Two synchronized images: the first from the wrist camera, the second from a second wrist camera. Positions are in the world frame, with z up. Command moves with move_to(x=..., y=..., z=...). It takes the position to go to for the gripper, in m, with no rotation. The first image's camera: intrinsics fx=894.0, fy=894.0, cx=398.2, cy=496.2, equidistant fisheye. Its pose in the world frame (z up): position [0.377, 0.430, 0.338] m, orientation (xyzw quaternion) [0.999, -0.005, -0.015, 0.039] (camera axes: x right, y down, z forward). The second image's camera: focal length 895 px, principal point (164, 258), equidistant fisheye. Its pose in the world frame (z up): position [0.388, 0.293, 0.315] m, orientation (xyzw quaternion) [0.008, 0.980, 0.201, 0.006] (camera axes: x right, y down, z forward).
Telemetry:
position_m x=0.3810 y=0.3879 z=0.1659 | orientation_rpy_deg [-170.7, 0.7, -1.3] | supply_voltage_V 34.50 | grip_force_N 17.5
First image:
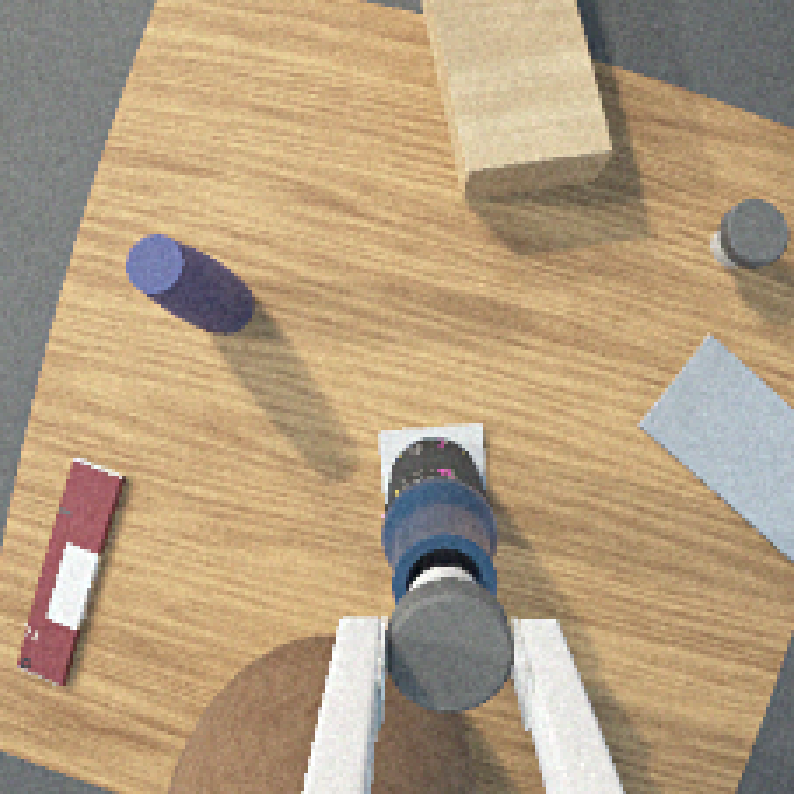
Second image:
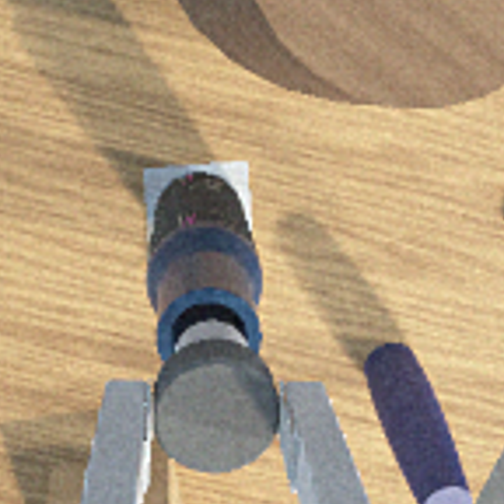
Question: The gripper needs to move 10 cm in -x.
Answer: move_to(x=0.2810, y=0.3879, z=0.1659)

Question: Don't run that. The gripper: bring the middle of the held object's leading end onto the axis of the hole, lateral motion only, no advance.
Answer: move_to(x=0.3813, y=0.3881, z=0.1659)
